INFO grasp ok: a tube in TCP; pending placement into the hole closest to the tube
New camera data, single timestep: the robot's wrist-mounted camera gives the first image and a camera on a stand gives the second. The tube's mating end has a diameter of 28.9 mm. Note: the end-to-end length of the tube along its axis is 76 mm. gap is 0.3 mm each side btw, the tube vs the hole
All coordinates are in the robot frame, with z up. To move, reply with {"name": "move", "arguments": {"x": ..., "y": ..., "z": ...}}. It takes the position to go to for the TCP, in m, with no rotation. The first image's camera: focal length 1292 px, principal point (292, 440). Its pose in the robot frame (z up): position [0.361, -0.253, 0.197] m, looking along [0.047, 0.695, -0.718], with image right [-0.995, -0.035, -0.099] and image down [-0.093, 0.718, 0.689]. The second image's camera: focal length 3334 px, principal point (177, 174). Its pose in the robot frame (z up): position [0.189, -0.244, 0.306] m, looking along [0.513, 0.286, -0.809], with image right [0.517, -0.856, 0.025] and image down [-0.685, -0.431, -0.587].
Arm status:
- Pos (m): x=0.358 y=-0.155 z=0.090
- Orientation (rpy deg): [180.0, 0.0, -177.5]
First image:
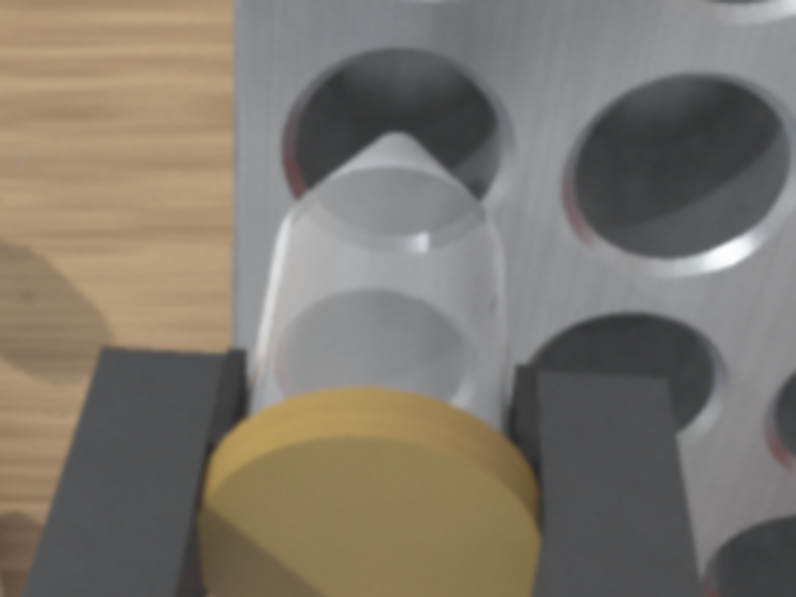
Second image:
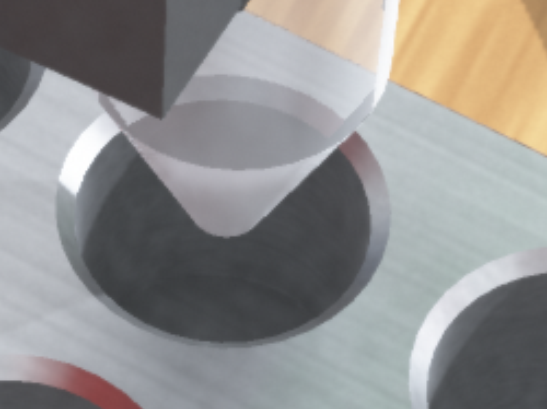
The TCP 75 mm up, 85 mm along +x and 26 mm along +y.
{"name": "move", "arguments": {"x": 0.443, "y": -0.129, "z": 0.165}}
